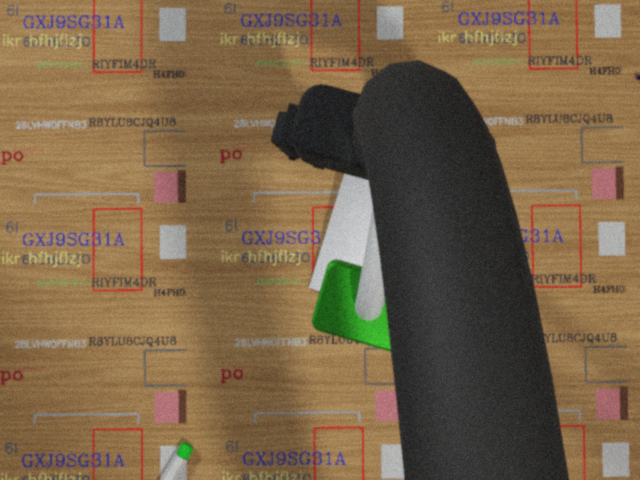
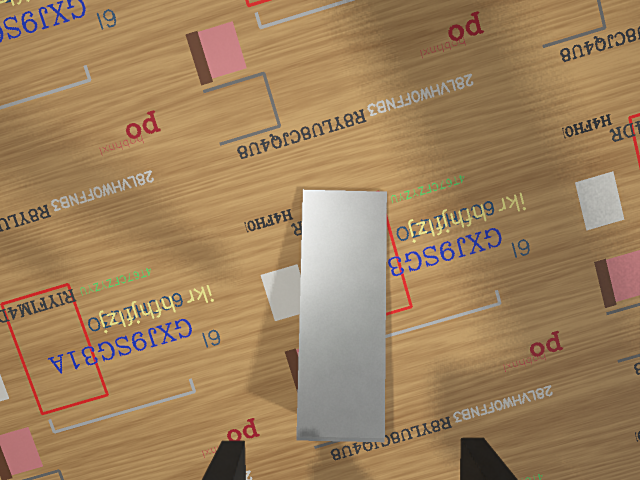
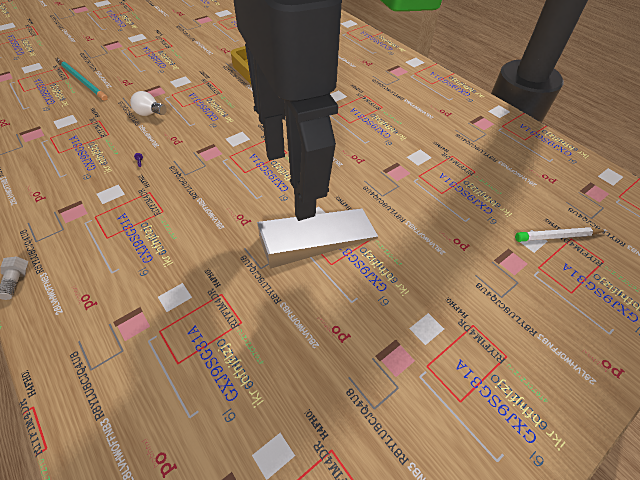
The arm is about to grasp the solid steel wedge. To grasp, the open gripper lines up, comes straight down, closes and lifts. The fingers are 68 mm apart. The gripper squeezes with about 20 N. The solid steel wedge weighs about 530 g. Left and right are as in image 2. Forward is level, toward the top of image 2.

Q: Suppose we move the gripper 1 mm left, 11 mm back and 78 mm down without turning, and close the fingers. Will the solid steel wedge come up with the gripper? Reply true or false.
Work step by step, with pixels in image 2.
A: Open fingertips: [270, 390] and [406, 388]
Their height above the table: 10 mm
Way in: clear.
The fingers overlap it by 13 mm from their tips.
Width at the pads: 41 mm
Once gripped, the pads press on it head-on.
Weight: about 530 g
Center of mass: [341, 340], 25 mm horizontally from the middle of where it's gripped
The pads can hold that.
Answer: true

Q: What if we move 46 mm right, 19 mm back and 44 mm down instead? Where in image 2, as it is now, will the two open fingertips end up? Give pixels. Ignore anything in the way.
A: [372, 443] and [533, 441]

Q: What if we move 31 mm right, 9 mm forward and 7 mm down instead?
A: [343, 424] and [548, 422]

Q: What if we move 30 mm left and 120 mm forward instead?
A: [135, 71] and [369, 68]

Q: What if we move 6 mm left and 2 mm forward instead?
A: [228, 458] and [442, 455]
